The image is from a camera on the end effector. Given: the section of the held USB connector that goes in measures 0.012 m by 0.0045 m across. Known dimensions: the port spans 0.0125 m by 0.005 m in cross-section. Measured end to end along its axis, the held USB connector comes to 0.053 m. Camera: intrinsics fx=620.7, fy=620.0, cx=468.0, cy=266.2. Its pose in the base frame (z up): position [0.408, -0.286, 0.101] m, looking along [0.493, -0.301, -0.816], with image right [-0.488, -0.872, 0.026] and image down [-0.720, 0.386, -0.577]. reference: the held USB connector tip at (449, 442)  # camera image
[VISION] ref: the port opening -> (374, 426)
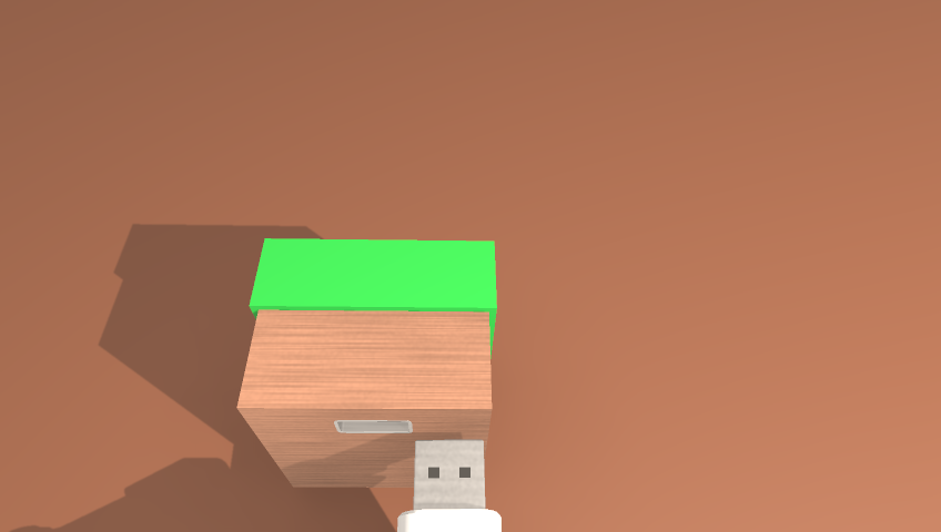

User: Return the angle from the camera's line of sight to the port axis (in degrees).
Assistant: 69°

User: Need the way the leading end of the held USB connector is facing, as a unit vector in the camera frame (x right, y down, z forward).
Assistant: [-0.02, -0.85, 0.53]

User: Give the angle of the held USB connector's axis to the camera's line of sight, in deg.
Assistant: 74°

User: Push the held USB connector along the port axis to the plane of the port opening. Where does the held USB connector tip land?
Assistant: (449, 429)

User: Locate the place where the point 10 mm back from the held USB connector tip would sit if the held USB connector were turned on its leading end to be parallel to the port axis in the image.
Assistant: (448, 500)

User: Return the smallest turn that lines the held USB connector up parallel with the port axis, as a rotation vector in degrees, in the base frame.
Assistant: [2, 3, -1]

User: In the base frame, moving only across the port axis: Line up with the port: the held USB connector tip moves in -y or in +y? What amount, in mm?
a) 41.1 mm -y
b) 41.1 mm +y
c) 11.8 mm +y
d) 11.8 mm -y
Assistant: c

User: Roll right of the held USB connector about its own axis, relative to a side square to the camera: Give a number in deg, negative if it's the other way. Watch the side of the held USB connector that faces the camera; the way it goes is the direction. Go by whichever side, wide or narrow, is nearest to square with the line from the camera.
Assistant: 0

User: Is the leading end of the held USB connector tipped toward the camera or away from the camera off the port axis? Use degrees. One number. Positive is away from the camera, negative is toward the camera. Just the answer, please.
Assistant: -3

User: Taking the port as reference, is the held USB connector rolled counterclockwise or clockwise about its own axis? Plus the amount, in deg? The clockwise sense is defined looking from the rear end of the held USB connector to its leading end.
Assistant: 0°
